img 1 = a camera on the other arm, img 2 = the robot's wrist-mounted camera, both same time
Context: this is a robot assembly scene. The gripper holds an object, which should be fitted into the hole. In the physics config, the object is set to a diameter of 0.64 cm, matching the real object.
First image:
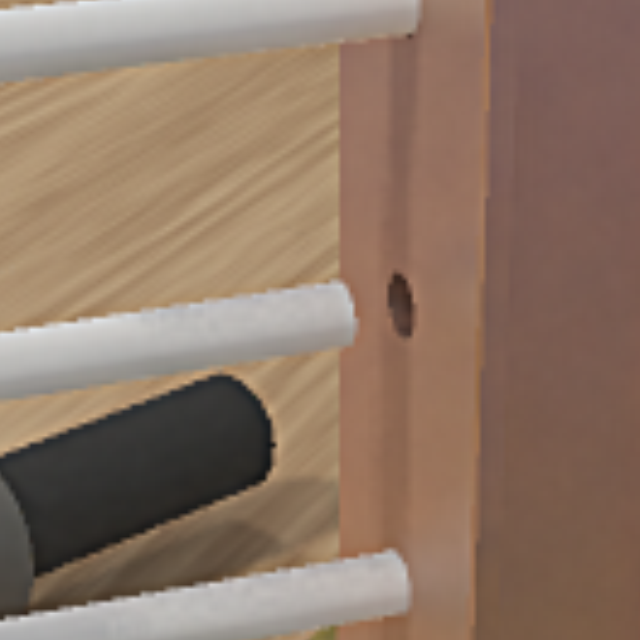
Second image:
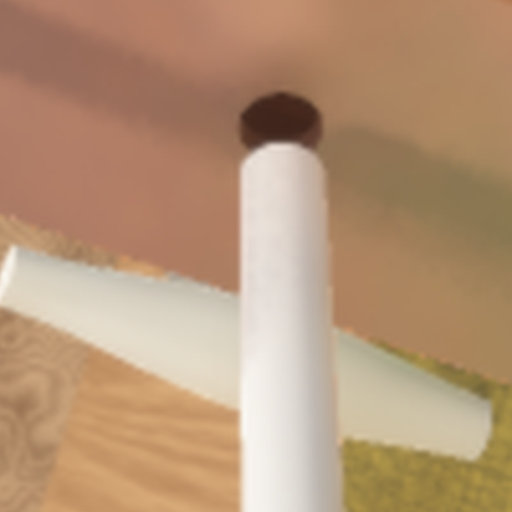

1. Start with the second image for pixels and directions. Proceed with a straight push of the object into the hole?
Yes. It's lined up and straight, so guide it straight in.
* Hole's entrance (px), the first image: [401, 305]
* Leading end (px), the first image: [343, 314]
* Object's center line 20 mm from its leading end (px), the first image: [142, 345]
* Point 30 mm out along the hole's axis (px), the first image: [99, 350]
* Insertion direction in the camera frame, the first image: [0.96, -0.14, 0.26]
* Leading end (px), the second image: [282, 177]
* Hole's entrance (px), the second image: [280, 127]
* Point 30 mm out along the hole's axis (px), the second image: [288, 413]
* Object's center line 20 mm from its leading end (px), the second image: [288, 370]
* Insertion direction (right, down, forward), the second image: [-0.01, -0.44, 0.90]
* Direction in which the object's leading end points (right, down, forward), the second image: [-0.01, -0.44, 0.90]
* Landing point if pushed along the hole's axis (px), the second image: [280, 128]
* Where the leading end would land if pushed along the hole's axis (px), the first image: [401, 305]
